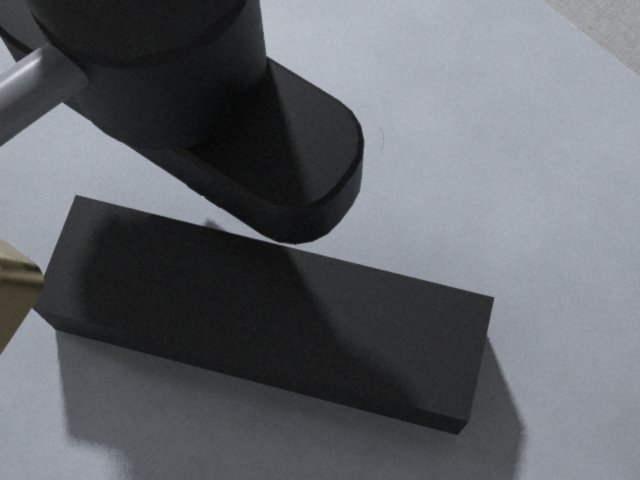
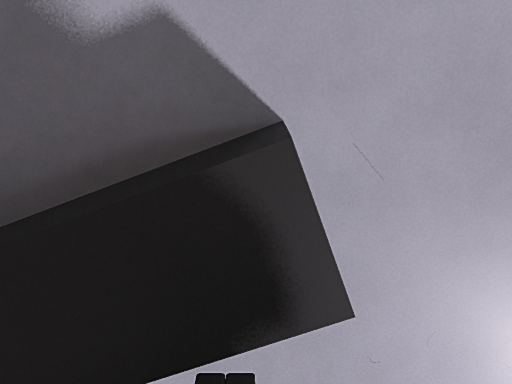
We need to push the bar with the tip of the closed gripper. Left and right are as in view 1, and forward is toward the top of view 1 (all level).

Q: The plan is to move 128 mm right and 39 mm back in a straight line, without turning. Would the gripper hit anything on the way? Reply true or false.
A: false
